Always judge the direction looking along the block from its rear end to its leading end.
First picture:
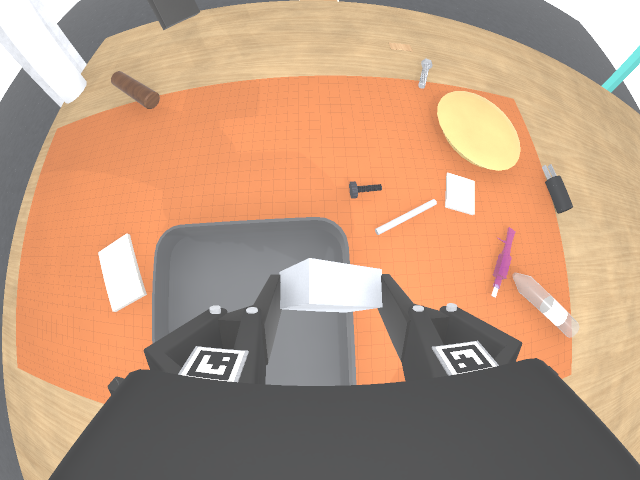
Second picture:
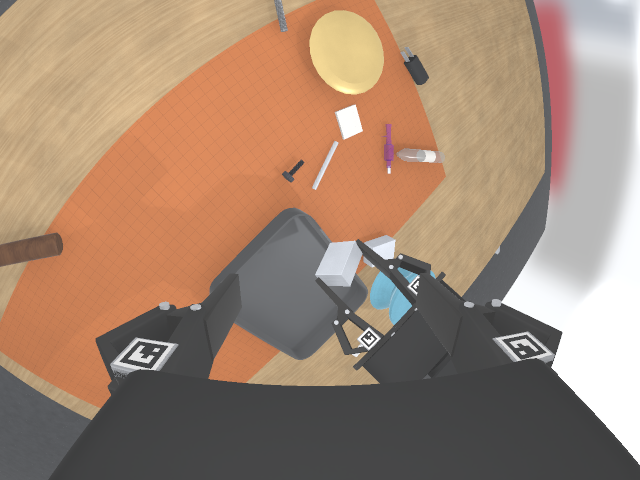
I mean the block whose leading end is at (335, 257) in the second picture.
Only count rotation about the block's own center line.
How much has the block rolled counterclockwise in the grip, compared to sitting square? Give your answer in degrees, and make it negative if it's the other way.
-31
